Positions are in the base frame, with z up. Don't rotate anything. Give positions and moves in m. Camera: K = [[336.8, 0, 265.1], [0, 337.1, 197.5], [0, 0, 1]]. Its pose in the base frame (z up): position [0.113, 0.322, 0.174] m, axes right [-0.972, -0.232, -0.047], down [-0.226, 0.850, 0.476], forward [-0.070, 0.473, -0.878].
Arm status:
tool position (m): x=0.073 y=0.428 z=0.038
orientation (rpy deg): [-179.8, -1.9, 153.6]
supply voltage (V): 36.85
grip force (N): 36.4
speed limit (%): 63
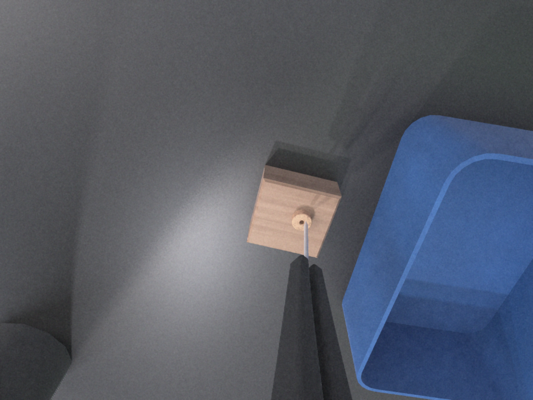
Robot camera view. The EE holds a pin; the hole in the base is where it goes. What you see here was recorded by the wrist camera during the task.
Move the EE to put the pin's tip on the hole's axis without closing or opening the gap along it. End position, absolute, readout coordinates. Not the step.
x=0.074 y=0.431 z=0.038
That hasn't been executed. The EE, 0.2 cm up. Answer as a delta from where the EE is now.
x=0.000 y=0.000 z=0.002
